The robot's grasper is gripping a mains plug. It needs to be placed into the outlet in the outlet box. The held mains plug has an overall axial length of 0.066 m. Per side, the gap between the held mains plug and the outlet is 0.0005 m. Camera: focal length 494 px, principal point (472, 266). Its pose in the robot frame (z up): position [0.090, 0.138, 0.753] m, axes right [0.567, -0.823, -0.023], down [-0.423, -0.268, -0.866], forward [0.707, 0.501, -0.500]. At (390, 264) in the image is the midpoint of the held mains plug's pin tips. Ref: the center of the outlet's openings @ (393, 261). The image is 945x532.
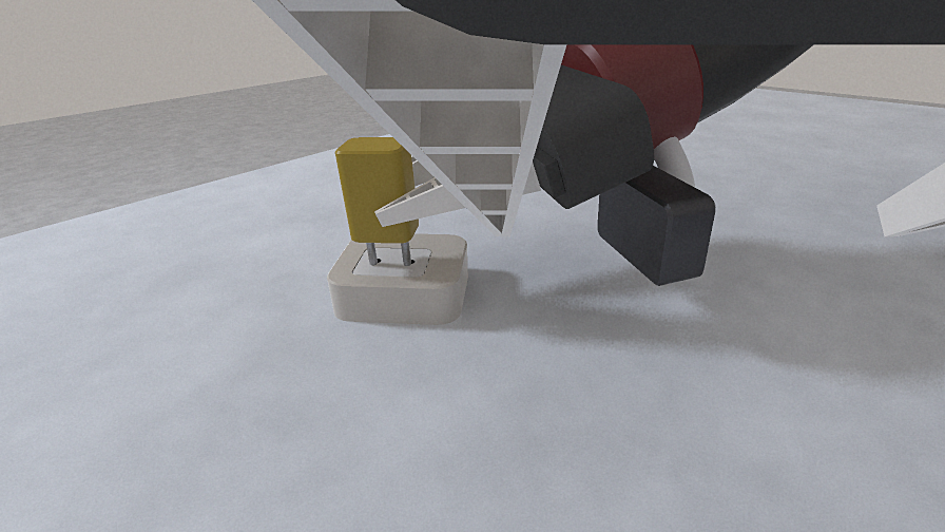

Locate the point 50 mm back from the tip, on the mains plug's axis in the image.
(377, 176)

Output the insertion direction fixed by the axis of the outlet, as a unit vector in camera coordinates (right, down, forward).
[0.02, 0.87, 0.50]

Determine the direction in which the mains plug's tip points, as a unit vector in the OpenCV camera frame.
[0.05, 0.87, 0.50]

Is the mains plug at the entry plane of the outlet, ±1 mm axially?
yes

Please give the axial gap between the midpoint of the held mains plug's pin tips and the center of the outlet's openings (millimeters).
0 mm

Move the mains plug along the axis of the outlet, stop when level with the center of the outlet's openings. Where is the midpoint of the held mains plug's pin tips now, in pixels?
(390, 264)

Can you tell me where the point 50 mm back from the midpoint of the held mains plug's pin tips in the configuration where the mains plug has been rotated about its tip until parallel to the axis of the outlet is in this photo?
(379, 176)

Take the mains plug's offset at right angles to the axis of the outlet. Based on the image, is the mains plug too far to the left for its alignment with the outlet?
Yes

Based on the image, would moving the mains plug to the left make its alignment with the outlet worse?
Yes

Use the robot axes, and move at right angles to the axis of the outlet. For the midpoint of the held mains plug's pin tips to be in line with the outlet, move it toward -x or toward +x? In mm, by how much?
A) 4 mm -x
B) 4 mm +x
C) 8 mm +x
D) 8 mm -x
B

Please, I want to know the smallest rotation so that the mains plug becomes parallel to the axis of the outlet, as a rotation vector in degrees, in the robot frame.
[1, 1, 0]

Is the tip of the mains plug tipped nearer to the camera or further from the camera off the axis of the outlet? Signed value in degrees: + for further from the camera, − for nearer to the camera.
0

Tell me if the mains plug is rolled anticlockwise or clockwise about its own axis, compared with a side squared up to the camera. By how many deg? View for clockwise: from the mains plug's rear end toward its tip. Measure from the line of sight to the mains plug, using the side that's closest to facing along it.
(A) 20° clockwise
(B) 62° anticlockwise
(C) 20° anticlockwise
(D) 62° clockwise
A

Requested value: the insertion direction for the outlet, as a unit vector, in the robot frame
[0.00, 0.00, -1.00]

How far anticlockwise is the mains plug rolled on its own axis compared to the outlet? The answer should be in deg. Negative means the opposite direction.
-2

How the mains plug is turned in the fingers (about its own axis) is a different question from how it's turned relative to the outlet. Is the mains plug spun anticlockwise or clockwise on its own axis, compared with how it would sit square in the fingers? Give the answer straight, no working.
clockwise

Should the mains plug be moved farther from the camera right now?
Yes

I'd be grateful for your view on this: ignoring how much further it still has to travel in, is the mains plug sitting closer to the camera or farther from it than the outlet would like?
closer
